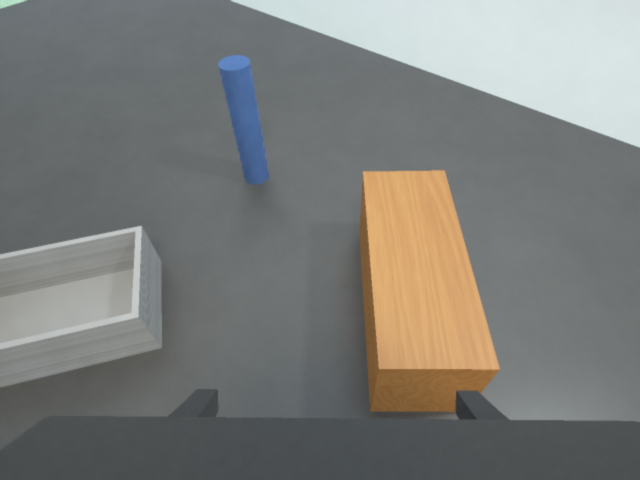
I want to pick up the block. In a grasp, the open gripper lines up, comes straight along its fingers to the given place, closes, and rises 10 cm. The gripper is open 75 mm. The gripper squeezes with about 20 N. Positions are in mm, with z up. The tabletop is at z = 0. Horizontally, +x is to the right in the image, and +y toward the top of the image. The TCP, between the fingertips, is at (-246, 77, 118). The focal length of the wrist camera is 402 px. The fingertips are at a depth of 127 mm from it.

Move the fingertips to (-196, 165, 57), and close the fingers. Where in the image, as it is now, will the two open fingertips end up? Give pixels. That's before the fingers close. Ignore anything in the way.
(353, 278) and (486, 277)

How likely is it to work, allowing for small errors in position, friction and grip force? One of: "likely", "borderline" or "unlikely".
likely

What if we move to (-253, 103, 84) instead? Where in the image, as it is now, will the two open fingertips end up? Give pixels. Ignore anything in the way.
(229, 365) and (407, 366)

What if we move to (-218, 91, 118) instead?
(303, 358) and (529, 359)
